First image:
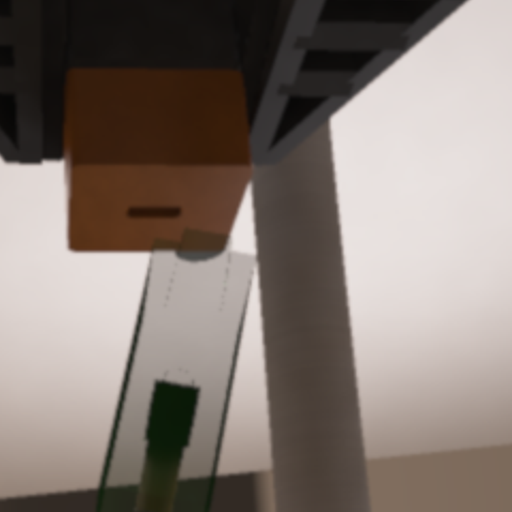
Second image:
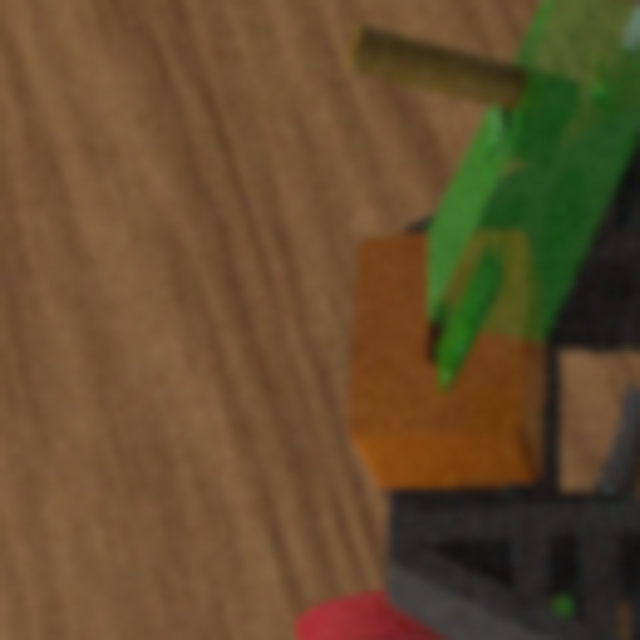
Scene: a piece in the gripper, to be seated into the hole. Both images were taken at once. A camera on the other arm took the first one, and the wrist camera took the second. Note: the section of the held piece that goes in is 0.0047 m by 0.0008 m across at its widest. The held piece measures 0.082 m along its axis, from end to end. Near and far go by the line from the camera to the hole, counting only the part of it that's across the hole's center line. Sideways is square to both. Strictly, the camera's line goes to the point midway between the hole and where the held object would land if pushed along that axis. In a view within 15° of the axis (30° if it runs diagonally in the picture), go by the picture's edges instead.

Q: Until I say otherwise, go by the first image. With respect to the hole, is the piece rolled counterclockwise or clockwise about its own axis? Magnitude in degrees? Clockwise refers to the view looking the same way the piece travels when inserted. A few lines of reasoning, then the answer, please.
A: Across its leading end, its midline runs from (183, 231) to (232, 239)
Matched to the hole, that would run from (183, 231) to (232, 240)
So it's rolled about 1° counterclockwise
Answer: counterclockwise, 1 degree
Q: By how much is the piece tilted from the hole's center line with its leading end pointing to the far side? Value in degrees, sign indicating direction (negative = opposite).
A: 29
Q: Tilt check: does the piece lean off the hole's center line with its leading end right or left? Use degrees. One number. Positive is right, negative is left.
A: 9
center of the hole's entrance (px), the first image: (154, 212)
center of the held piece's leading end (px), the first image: (208, 235)
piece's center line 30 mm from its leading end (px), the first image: (165, 442)
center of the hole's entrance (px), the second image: (439, 330)
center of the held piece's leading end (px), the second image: (444, 369)
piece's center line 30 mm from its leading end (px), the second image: (588, 71)
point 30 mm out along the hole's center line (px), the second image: (351, 115)
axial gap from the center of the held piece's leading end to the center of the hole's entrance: 3.5 mm
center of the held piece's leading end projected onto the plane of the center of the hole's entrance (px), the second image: (452, 388)
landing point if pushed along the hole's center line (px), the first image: (205, 204)
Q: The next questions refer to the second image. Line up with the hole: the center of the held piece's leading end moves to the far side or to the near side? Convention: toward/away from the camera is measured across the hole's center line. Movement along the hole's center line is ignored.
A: far side
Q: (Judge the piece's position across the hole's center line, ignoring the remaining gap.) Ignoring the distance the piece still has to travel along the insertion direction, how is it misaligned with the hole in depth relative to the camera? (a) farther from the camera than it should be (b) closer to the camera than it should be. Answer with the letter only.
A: b
